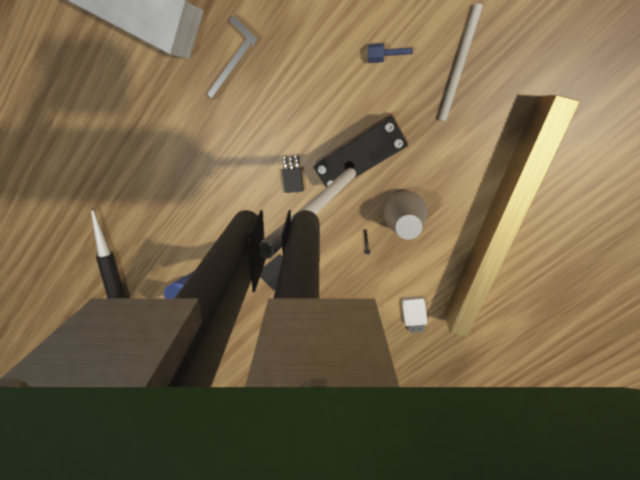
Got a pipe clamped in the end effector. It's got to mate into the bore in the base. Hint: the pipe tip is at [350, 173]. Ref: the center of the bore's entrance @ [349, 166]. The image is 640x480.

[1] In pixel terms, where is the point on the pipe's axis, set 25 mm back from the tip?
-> [340, 182]
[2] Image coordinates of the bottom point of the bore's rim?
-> [349, 171]
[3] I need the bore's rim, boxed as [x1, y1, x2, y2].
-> [344, 161, 354, 171]
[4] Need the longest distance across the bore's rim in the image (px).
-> 11
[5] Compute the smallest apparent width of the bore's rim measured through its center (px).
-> 10
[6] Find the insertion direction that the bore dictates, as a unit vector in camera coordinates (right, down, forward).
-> [0.14, -0.35, 0.93]
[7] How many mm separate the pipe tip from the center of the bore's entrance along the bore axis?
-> Can't tell exactly from nearly end-on: probably 29 to 59 mm. A side view would settle it.
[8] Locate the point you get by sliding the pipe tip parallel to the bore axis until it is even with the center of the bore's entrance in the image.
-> [354, 164]
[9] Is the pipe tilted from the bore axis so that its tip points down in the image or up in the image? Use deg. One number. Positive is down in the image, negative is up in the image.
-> -2
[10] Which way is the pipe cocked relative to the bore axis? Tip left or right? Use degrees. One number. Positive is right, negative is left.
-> 10
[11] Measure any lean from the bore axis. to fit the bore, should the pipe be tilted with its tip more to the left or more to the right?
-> left
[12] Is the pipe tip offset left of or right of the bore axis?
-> Right
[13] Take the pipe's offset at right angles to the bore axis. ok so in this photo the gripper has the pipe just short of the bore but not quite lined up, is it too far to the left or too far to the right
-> too far to the right
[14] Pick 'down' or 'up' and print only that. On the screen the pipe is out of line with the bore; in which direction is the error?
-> up
